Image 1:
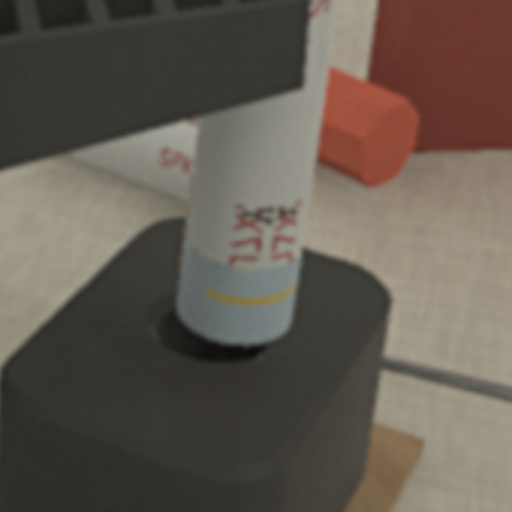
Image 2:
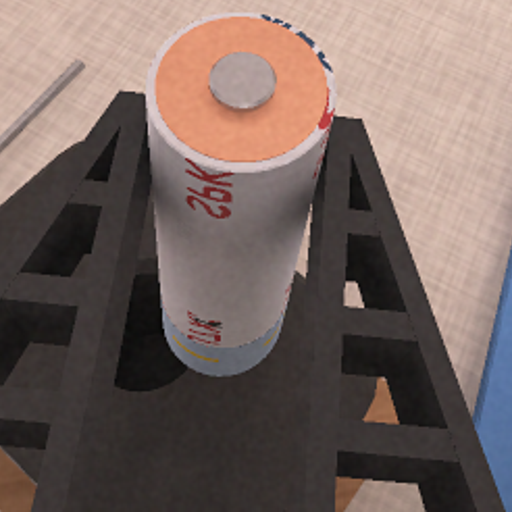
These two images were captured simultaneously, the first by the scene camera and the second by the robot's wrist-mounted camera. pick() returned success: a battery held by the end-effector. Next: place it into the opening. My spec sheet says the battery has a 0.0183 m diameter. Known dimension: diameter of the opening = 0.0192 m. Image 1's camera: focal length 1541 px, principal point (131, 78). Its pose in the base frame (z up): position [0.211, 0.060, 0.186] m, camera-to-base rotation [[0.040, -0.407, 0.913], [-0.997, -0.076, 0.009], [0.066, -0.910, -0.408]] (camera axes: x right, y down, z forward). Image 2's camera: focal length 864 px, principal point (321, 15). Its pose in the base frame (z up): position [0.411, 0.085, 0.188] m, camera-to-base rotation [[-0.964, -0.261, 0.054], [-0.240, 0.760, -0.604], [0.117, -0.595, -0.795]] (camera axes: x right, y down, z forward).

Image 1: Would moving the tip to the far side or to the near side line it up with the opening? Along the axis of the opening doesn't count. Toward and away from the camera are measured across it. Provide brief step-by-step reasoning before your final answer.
Image 1: tip at (233, 313), opening at (214, 324)
Image 2: tip at (223, 315), opening at (144, 326)
Let g be the gap along the axis, d the offset away from image 1's camera, and s the offset to the right in image 1
s ≈ 3.0 mm
In image 1 it looks 2.0 mm out along the axis: 0.84 g + 0.54 d = 2.0
In image 2 it looks 11.9 mm across the axis (right is positive): -0.83 d + 0.55 s = 11.9
Solving: g = 10.3 mm, d = -12.3 mm
Final answer: Far side
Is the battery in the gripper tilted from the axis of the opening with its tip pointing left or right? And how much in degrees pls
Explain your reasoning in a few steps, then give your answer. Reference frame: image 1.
Tip at (233, 313)
30 mm back along its center line: (255, 145)
If it were straight, that would be at (252, 145)
The difference has a component of 3.7 px right
At about 6.61 px/mm, that's 3.7 / 6.61 = 0.6 mm
Its top leans asin(0.6 / 30) = 1° that way, so its tip points left
Final answer: Left, 1°
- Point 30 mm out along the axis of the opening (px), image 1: (230, 167)
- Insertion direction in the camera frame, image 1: [-0.07, 0.91, 0.41]
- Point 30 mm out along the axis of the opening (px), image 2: (134, 258)
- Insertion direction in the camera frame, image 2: [-0.12, 0.60, 0.79]
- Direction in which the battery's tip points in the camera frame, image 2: [-0.12, 0.61, 0.78]
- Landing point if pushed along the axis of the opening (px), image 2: (221, 335)
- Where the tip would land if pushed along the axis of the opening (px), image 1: (227, 367)
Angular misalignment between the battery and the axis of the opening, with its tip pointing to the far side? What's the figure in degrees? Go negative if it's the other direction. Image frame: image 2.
-1
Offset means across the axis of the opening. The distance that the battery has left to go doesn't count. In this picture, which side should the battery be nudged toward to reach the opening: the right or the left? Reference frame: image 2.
It should be nudged toward the left.
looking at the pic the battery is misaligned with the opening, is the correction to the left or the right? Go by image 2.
to the left
